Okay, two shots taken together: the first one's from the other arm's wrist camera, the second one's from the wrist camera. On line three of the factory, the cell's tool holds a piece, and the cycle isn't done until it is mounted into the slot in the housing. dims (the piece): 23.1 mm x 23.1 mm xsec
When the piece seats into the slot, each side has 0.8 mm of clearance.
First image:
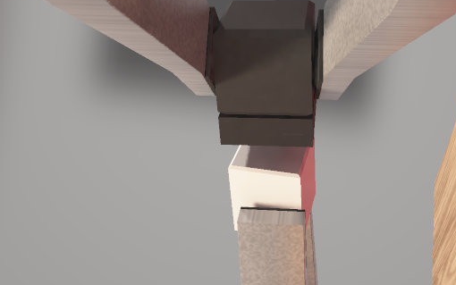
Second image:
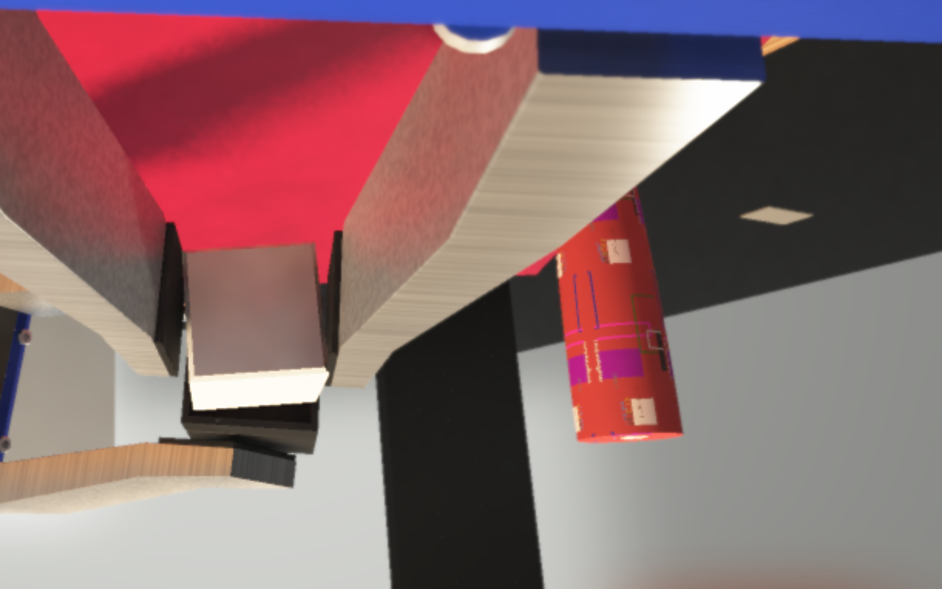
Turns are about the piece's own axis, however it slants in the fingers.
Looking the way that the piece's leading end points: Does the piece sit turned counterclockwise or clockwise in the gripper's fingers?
counterclockwise
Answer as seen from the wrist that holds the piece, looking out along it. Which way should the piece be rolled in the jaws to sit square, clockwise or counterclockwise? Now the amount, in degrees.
clockwise, 8 deg
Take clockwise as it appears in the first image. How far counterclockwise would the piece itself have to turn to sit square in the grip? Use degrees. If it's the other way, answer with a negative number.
8
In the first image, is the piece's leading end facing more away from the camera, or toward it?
toward
